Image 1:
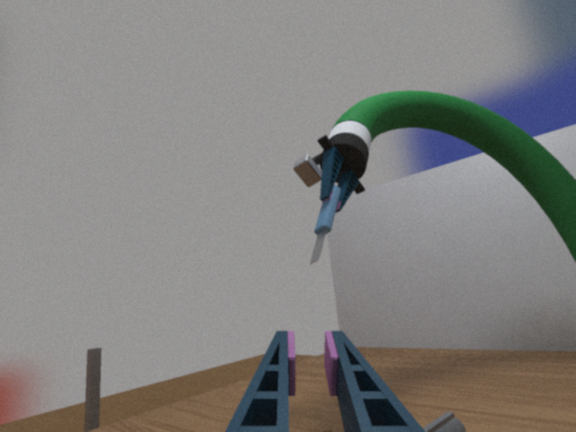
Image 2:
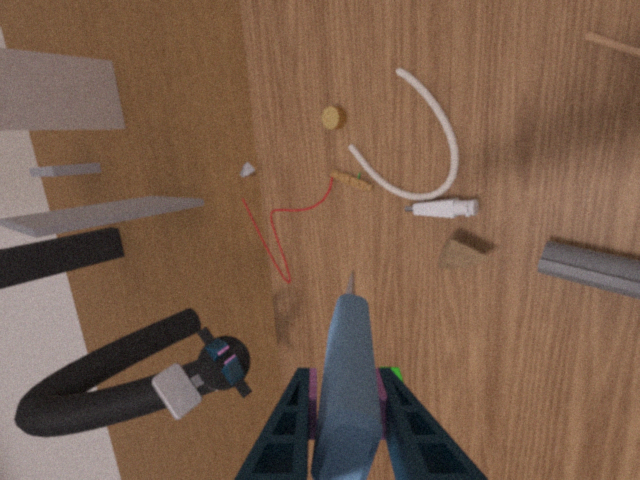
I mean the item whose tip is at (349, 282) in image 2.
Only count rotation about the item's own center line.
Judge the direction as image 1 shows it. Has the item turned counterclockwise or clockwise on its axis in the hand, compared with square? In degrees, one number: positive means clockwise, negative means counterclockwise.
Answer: -14
